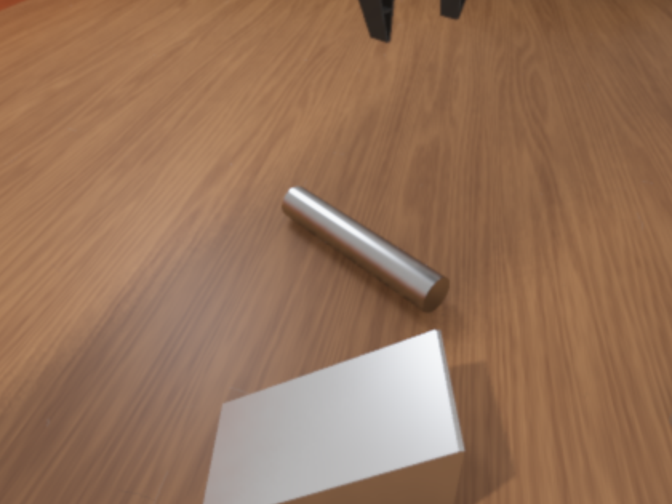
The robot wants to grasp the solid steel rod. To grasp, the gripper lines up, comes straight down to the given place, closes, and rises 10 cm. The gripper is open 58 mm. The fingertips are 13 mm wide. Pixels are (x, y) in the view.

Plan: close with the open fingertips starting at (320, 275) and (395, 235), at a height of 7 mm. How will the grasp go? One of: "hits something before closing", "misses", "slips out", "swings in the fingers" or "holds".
holds
